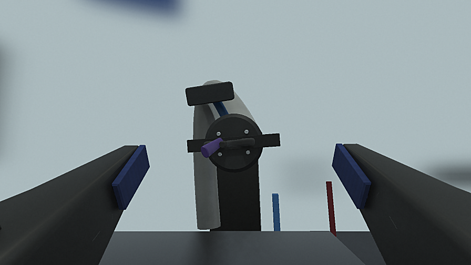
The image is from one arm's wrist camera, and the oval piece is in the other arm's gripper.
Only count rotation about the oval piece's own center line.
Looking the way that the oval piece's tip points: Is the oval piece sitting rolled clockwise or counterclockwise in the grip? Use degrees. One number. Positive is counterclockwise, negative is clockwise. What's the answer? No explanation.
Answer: -21
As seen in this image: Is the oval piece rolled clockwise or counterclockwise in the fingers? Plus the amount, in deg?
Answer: 21° counterclockwise
